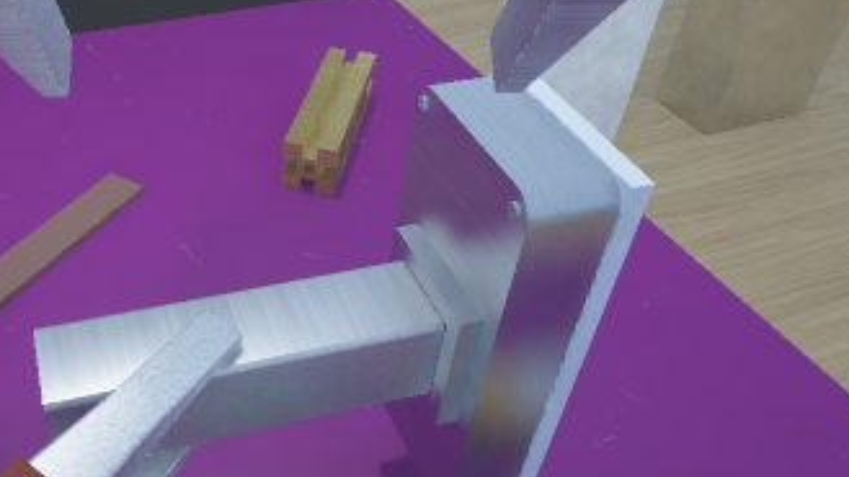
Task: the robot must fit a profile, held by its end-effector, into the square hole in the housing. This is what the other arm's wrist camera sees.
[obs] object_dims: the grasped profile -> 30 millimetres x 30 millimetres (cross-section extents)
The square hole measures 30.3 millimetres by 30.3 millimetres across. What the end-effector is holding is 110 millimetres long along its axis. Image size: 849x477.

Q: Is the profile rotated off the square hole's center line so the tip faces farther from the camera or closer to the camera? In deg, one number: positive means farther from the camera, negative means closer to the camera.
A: 0
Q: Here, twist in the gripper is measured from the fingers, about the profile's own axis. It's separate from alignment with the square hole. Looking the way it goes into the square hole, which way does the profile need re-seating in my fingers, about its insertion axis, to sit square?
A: Clockwise
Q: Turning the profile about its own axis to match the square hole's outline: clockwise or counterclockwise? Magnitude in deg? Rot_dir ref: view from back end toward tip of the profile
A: 0°
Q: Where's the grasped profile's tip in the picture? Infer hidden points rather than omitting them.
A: (415, 326)
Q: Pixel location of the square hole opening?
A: (415, 326)
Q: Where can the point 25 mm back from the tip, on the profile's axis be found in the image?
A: (337, 342)
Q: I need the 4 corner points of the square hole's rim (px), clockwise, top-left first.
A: (402, 256), (446, 325), (429, 396), (389, 326)
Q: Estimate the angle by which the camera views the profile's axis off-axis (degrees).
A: 67
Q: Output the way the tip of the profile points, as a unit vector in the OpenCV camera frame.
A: [0.96, -0.17, 0.22]
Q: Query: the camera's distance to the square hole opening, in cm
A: 26.2 cm
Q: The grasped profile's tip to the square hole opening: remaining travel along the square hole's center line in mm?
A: 0.2 mm
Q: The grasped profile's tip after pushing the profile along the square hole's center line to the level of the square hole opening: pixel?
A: (415, 326)
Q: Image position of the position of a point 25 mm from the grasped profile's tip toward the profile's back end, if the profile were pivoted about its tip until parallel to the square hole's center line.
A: (337, 342)
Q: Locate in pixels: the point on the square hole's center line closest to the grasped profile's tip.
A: (415, 326)
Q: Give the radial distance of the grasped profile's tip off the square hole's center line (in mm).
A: 0.1
